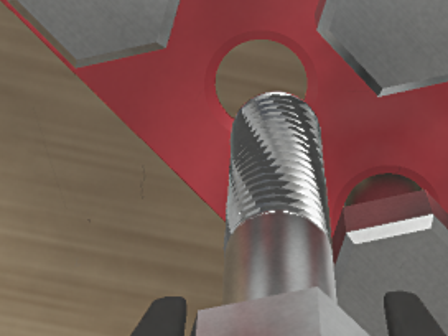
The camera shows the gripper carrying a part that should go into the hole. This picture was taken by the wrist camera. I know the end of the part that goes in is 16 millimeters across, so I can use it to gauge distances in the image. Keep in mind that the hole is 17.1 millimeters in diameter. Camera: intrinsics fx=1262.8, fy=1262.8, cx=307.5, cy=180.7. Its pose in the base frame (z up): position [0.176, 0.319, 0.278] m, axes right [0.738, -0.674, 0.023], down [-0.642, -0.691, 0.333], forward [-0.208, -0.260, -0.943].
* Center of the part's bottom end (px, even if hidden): [275, 131]
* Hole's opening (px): [261, 86]
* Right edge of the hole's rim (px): [307, 87]
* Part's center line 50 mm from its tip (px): [278, 276]
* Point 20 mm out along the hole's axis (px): [259, 116]
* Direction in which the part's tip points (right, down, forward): [-0.03, -0.44, 0.90]
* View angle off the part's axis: 24°
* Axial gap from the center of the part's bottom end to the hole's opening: 13.5 mm
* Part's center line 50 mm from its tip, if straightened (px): [275, 237]
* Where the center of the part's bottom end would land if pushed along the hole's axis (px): [276, 109]

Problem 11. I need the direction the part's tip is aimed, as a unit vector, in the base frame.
[0.08, 0.09, -0.99]

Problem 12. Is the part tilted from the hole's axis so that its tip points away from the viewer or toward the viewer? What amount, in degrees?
Toward, 7°

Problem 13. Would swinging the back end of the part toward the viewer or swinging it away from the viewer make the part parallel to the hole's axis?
Toward

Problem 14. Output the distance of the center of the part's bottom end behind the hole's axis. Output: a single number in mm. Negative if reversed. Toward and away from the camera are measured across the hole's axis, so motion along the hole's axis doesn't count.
+4.4

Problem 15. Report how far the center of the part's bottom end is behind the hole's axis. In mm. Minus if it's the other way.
+4.4

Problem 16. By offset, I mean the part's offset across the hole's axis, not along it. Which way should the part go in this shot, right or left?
It should go left.

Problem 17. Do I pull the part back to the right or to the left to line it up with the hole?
left

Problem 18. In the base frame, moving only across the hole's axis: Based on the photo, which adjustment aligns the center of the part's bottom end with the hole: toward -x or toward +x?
+x
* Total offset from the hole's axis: 5.3 mm
